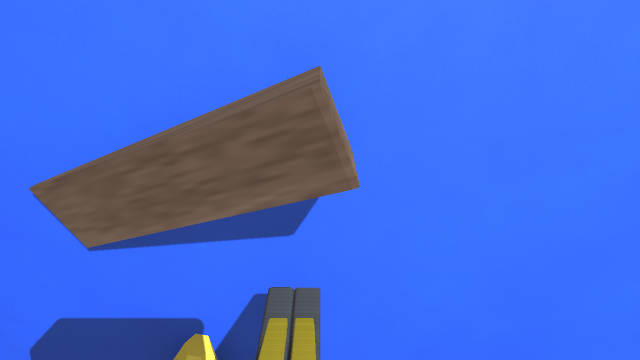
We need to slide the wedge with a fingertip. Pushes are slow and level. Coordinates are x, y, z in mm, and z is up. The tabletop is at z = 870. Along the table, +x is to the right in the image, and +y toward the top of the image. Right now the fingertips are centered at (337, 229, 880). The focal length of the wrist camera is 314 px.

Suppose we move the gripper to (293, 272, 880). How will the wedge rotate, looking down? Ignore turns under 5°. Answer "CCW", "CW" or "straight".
CW

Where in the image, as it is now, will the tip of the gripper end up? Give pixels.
(153, 206)

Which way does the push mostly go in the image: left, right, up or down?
left

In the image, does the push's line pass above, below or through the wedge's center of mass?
Below it

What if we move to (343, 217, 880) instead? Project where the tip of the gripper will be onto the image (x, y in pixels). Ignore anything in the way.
(310, 319)

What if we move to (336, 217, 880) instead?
(294, 318)

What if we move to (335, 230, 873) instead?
(291, 283)
